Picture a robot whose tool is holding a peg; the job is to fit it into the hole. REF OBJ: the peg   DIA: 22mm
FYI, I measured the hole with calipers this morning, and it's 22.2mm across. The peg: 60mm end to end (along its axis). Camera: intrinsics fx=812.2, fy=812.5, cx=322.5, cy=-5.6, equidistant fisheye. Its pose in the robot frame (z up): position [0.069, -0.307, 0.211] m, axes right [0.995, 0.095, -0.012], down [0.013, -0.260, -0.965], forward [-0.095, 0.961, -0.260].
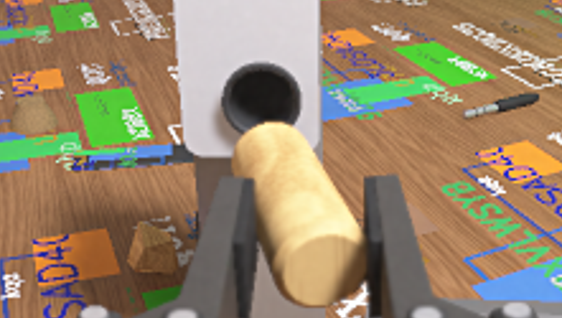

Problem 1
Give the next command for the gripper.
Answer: Tilt the peg's back end 12° left and 3° away from the camera, pivoting on its tip. Move the peg 3.3 mm left and 5.8 mm away from the camera. Then push it straight in.
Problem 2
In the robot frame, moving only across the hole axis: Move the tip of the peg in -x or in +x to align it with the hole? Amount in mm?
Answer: -x, 3.8 mm
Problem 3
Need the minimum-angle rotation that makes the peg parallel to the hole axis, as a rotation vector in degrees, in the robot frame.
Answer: [2, 0, -12]
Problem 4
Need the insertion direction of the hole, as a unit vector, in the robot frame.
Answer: [-0.14, 0.99, 0.00]
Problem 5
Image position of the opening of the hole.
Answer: (261, 103)
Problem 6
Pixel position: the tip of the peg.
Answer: (269, 157)
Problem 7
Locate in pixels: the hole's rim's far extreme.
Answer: (260, 132)
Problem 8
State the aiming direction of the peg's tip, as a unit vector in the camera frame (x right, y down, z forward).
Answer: [-0.25, -0.22, 0.94]
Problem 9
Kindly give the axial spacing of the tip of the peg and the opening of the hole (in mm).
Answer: 52.3 mm
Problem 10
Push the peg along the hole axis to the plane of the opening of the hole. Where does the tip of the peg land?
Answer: (272, 87)
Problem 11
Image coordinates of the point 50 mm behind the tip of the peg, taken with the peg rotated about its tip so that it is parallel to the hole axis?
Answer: (266, 256)
